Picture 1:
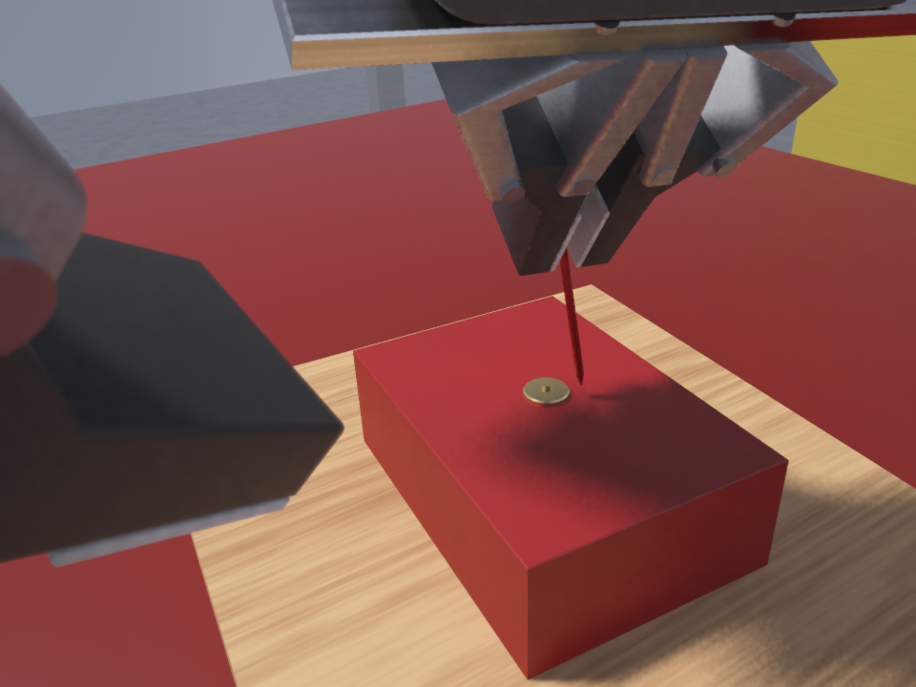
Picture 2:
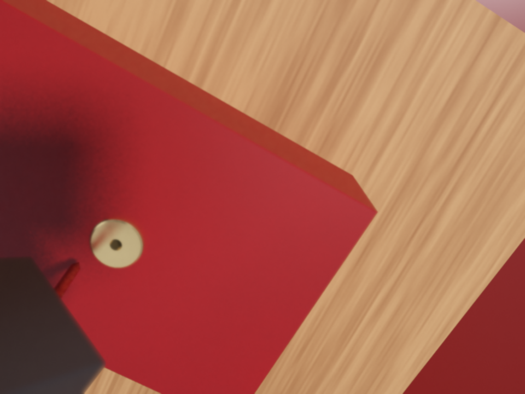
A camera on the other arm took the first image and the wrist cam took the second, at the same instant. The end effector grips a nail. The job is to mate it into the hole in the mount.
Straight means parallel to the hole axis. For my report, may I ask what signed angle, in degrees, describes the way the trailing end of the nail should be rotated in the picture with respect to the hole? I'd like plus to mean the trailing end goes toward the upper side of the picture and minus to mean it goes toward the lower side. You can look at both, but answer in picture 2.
-5°
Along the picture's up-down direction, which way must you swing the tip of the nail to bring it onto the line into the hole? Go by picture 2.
Upward
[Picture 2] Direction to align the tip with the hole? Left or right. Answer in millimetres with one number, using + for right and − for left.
9
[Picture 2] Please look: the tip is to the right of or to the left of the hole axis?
left
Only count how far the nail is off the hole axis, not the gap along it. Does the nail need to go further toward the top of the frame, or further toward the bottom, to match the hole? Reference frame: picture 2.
Further toward the top
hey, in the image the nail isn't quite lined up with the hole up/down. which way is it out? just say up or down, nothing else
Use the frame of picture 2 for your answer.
down
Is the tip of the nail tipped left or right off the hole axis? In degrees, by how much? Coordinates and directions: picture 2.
left, 7°
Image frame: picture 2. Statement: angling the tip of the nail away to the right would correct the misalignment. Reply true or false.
true
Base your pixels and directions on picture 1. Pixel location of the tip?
(581, 384)
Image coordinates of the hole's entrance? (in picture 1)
(546, 389)
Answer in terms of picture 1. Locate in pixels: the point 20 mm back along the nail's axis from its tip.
(572, 320)
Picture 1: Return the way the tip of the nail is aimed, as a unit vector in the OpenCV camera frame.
[0.19, 0.85, 0.49]
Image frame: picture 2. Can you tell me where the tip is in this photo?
(78, 262)
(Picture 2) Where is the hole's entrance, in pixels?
(115, 244)
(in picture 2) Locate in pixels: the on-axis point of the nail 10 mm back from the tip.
(67, 278)
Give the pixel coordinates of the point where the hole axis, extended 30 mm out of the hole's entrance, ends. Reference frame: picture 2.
(69, 309)
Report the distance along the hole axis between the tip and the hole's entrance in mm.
2 mm
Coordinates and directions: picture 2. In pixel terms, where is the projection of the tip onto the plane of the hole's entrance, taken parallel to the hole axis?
(81, 259)
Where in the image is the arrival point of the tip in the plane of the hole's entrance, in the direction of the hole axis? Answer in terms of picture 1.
(581, 391)
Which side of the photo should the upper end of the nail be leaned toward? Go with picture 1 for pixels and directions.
The right.
